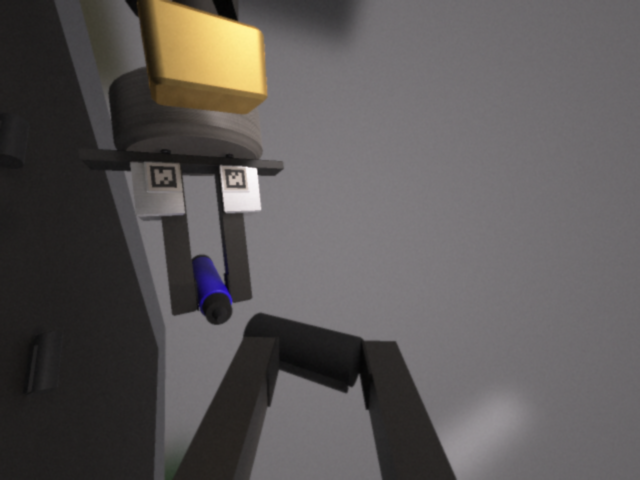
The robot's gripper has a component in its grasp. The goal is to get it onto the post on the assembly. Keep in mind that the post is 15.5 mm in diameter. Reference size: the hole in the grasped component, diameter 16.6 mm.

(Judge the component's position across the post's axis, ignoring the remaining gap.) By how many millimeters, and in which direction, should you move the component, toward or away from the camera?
4.0 mm toward the camera
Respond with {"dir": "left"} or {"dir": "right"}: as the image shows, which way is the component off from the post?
{"dir": "right"}
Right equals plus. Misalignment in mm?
11.6 mm
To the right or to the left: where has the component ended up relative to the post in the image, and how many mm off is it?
To the right, 11.6 mm
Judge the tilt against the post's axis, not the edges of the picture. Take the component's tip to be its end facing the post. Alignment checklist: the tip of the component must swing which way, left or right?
right
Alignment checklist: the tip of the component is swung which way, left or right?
left
